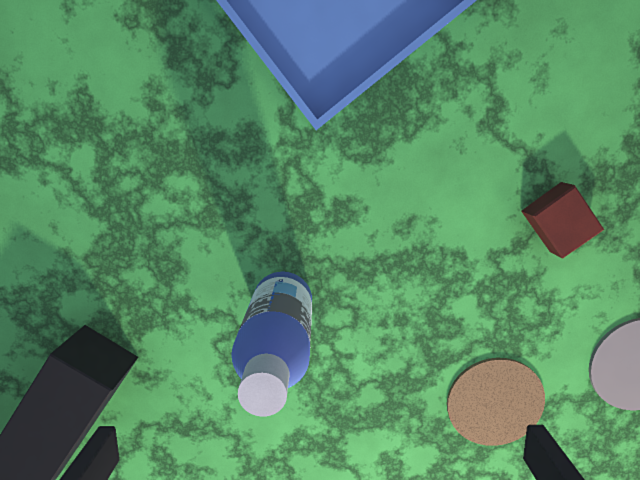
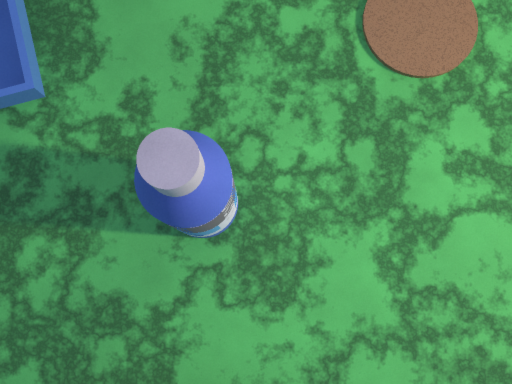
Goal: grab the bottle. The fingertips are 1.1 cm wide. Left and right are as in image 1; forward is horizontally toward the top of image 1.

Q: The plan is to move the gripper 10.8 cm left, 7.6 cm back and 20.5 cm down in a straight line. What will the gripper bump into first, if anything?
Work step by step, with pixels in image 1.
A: Path of the gripper's tip: [321, 443] to [174, 345]
Height above the table: 27.6 cm to 7.1 cm
After 17.2 cm, a finger hits the bottle at [282, 365].
Answer: The bottle
